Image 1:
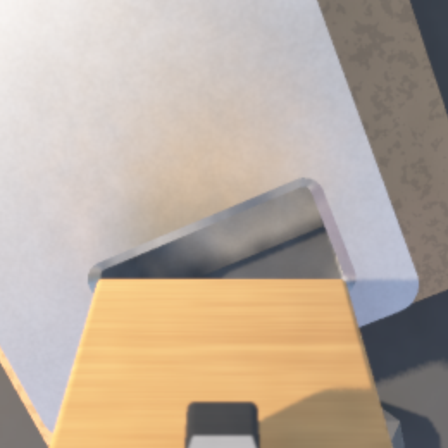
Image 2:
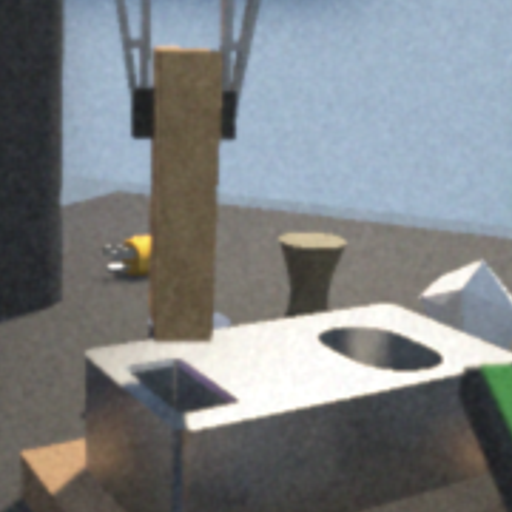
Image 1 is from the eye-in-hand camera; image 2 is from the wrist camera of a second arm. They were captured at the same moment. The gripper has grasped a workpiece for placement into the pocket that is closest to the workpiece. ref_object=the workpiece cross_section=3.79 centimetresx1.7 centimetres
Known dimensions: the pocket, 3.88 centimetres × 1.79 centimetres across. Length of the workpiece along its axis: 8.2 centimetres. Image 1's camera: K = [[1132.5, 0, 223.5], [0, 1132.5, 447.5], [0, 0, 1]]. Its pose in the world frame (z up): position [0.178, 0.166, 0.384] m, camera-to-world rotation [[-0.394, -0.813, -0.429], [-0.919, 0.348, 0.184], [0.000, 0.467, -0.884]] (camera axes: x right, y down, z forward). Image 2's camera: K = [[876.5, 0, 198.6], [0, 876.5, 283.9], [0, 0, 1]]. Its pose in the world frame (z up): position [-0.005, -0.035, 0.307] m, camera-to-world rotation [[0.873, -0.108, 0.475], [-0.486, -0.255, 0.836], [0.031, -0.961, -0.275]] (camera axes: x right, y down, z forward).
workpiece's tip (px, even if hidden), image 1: [221, 330]
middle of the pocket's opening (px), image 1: [221, 279]
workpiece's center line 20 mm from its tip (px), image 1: [221, 383]
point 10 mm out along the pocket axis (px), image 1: [221, 299]
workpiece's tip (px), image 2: [178, 322]
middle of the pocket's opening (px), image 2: [180, 383]
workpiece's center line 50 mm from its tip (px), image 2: [182, 161]
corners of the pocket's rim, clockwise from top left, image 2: [128, 367], [176, 359], [236, 401], [184, 411]
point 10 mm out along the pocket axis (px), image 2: [181, 354]
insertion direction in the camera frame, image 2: [-0.03, 0.96, 0.28]
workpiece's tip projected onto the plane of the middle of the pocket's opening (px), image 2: [176, 383]
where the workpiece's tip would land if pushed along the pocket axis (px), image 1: [222, 285]

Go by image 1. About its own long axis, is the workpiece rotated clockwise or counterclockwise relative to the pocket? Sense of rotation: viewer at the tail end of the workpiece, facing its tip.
clockwise

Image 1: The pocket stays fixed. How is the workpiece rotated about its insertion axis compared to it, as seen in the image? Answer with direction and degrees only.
clockwise 23 degrees

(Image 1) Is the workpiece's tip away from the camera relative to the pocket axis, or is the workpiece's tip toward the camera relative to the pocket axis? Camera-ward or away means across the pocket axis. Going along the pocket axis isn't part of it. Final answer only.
away

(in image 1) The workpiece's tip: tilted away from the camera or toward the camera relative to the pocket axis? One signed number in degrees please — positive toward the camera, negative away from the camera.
0
